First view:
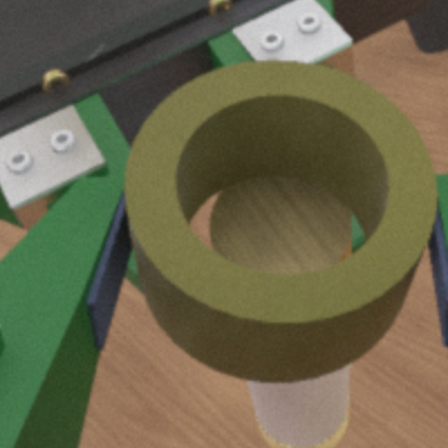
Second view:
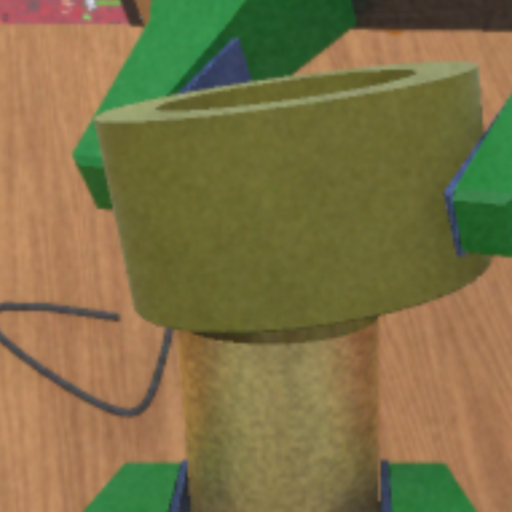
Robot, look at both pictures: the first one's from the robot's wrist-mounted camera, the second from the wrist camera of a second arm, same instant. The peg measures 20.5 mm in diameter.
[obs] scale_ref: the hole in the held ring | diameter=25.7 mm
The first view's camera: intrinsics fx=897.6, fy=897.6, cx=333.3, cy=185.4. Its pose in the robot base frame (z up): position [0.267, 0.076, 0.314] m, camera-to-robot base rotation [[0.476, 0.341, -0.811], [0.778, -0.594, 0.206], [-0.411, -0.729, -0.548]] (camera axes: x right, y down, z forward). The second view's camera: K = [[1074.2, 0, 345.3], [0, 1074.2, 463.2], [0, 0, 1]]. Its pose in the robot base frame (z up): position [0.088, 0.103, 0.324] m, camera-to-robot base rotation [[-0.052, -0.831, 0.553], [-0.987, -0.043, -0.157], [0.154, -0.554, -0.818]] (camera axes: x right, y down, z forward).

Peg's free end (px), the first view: [280, 222]
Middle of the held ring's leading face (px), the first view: [276, 253]
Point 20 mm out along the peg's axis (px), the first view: [272, 148]
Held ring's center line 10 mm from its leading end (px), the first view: [279, 216]
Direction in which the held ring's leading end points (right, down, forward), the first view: [-0.10, 0.54, 0.84]
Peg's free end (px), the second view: [278, 313]
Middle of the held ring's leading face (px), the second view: [312, 278]
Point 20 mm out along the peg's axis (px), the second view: [270, 106]
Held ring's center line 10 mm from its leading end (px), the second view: [299, 181]
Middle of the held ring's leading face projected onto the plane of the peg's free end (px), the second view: [313, 299]
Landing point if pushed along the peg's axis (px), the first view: [277, 260]
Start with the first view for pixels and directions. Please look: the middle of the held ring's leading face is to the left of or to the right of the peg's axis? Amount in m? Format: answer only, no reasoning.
0.0012 m left
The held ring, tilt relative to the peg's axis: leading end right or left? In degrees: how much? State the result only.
6 degrees left
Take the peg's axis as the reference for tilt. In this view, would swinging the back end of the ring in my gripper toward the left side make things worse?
No
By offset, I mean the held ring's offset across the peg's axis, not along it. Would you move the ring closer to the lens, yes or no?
No
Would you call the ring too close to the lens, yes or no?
Yes
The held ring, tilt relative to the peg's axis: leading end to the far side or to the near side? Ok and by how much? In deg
2 degrees to the near side
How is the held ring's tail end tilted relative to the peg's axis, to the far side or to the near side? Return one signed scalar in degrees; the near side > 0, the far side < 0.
-2
